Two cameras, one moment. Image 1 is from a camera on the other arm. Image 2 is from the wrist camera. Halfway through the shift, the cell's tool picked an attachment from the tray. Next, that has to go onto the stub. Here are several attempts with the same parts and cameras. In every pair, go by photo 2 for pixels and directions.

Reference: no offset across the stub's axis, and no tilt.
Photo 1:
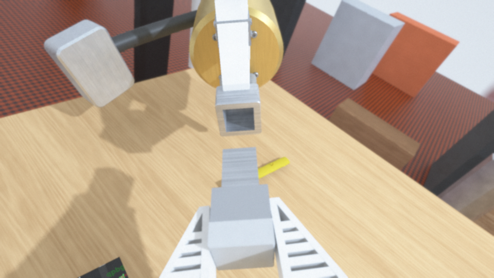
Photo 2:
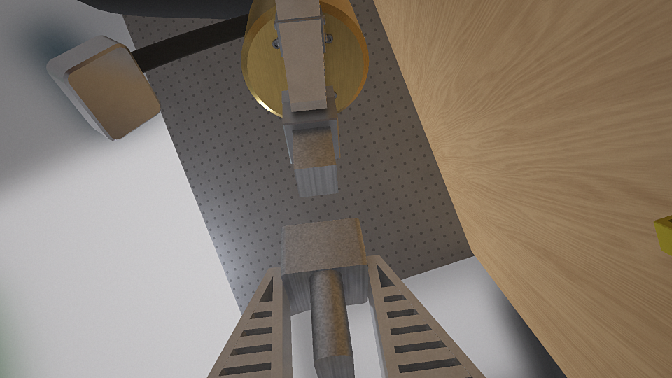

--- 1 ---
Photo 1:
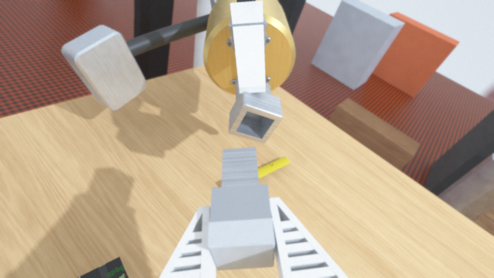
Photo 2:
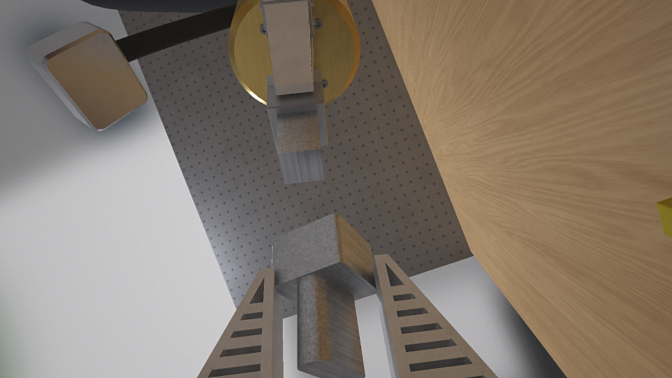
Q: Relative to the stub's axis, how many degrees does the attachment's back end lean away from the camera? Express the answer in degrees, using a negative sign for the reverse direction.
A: 2
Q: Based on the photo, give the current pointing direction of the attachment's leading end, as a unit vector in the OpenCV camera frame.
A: [-0.09, -0.75, 0.65]

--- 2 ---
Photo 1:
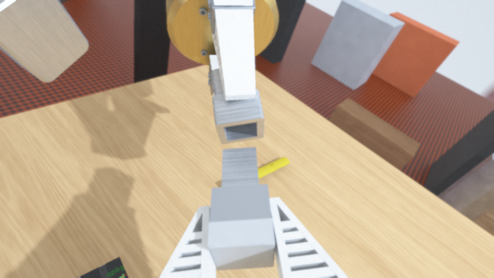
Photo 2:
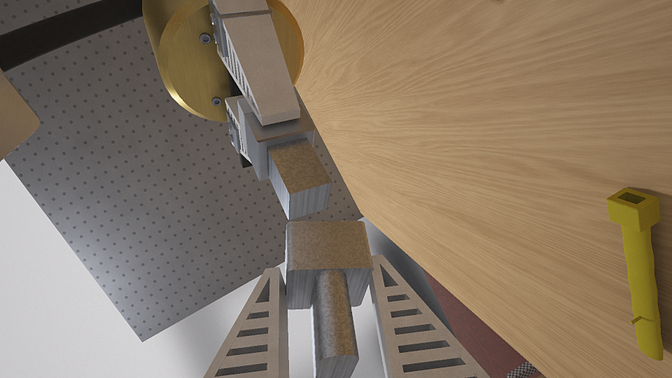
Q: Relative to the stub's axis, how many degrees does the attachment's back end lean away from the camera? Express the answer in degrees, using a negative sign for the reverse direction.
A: -12
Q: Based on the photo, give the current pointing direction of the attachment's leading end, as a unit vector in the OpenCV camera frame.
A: [-0.10, -0.73, 0.67]

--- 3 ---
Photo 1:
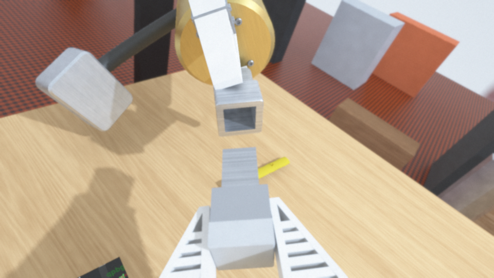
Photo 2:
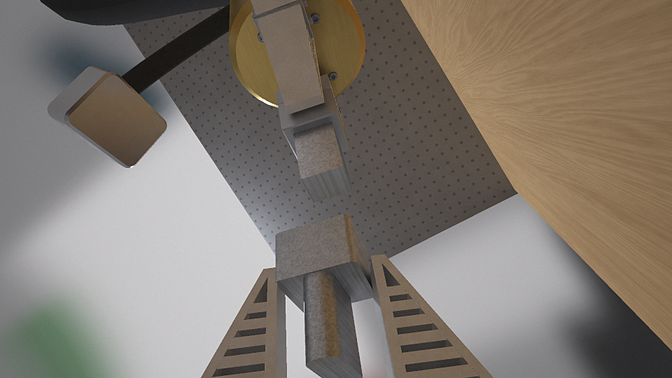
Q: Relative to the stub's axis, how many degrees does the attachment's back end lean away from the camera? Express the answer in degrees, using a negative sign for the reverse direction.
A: -5
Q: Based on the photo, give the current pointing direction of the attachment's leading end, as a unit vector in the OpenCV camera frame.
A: [-0.10, -0.73, 0.67]

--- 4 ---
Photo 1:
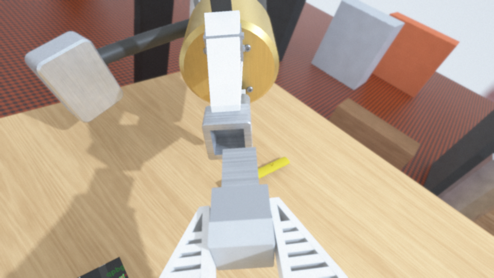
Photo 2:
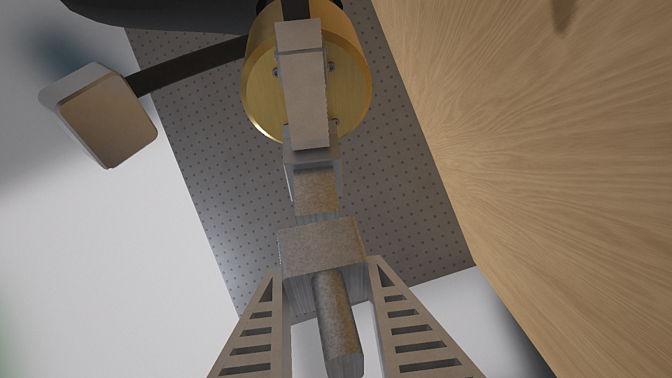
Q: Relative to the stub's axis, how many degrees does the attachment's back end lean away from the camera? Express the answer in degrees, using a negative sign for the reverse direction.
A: 1
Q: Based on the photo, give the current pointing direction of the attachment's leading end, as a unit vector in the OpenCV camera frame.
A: [-0.20, -0.73, 0.66]

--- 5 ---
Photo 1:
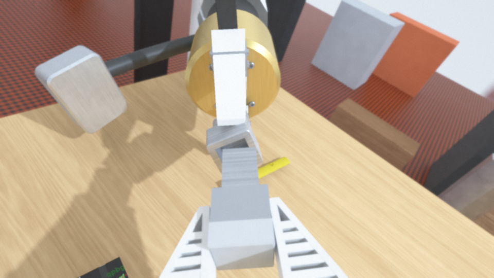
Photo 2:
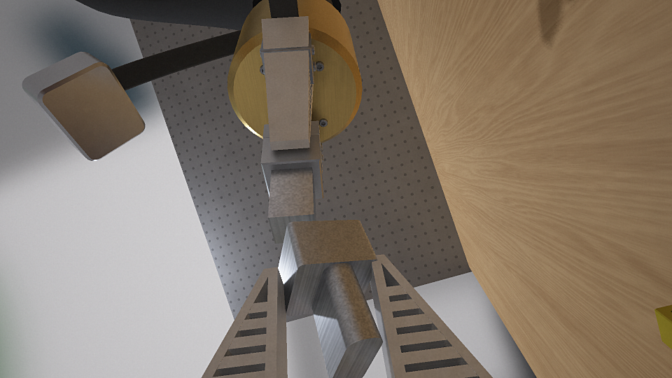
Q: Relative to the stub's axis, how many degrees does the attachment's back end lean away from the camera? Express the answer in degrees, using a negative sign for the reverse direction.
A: -7
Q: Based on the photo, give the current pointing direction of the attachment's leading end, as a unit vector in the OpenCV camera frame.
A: [-0.27, -0.64, 0.72]
